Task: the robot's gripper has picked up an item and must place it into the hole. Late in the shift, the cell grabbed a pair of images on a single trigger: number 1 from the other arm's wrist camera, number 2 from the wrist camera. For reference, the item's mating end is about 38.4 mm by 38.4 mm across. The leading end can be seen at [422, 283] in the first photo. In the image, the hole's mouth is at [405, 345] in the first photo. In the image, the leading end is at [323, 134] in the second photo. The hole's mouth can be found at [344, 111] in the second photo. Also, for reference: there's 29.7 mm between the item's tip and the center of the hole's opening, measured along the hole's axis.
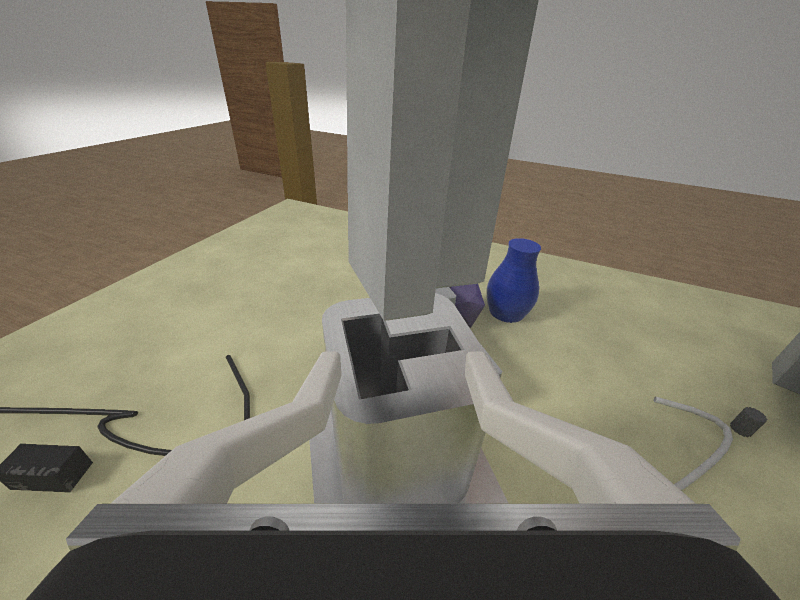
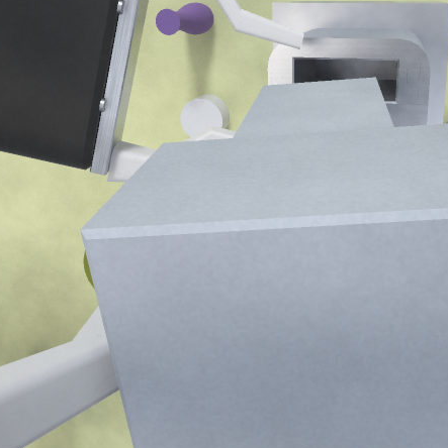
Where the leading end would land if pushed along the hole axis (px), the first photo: [415, 352]
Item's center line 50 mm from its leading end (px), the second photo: [320, 184]
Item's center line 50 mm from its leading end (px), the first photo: [440, 102]
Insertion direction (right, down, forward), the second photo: [0.14, -0.31, 0.94]
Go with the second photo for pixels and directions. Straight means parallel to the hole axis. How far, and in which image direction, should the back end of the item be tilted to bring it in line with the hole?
6° to the left
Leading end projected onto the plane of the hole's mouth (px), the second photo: [332, 117]
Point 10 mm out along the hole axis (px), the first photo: [406, 324]
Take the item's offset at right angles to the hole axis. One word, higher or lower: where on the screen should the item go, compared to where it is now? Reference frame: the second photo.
higher
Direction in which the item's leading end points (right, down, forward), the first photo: [-0.06, 0.87, 0.49]
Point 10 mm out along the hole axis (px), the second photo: [341, 116]
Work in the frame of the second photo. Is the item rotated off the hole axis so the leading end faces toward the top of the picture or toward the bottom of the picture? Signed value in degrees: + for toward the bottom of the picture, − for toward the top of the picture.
-3
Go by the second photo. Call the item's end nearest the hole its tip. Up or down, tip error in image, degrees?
Up 3°
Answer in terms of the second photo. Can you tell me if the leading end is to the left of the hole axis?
Yes
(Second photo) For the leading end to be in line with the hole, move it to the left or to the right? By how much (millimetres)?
Right, 5 mm
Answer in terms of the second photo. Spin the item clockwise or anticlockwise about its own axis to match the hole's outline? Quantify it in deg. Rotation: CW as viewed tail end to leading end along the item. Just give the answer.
Clockwise, 5 deg
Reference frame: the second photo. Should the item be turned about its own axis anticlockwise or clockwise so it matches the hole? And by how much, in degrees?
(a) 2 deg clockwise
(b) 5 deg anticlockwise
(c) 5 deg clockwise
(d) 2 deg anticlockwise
c
